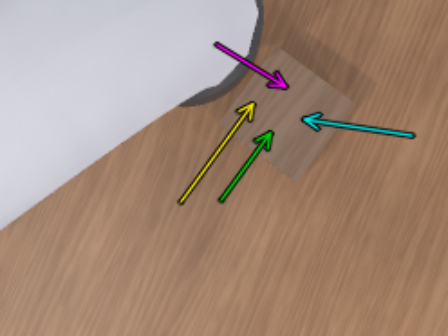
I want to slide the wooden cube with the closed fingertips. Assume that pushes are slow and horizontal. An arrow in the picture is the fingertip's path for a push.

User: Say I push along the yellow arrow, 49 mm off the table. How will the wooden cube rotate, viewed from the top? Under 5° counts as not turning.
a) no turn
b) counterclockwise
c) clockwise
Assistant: c
